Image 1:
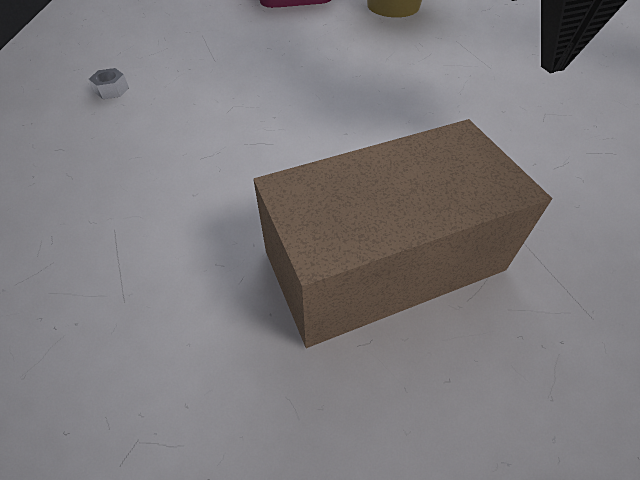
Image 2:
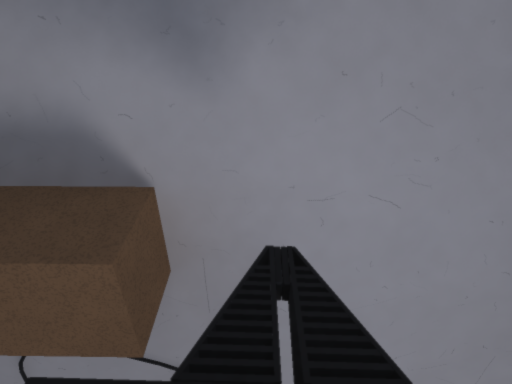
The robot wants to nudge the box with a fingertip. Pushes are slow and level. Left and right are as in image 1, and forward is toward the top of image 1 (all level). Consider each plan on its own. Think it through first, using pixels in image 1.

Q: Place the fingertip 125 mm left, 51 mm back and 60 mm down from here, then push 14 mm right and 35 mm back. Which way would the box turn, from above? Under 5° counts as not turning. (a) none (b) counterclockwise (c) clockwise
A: Center of mass: (391, 228)
Path: (352, 192) to (378, 232)
Looking along the push, its line passes 1 mm left of the center of mass.
That leaves almost no lever to turn it.
Answer: a

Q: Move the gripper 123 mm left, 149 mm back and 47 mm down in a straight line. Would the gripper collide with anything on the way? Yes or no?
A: Path of the gripper's tip: (552, 68) to (368, 313)
Height above the table: 72 mm to 26 mm
After 72 mm, a finger hits the box at (492, 141).
Answer: Yes
